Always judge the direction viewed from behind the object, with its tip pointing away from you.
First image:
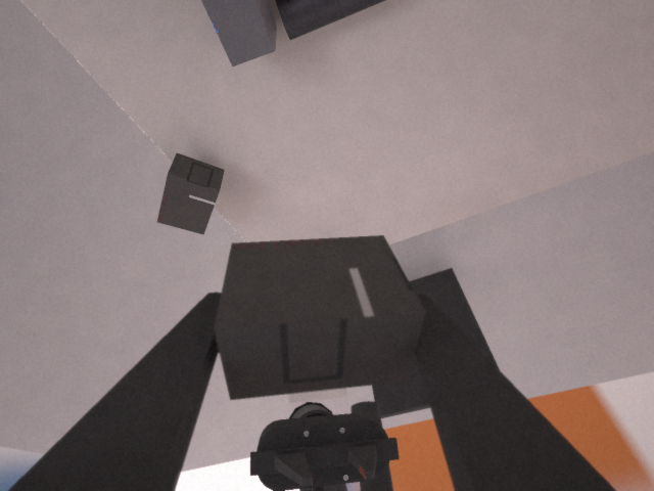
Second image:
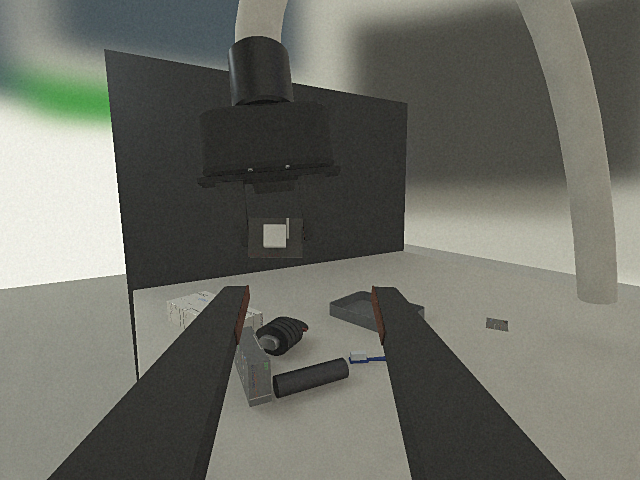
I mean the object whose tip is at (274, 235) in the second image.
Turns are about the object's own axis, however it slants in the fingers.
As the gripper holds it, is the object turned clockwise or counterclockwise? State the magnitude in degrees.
counterclockwise, 7 degrees
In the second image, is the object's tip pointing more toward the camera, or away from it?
toward
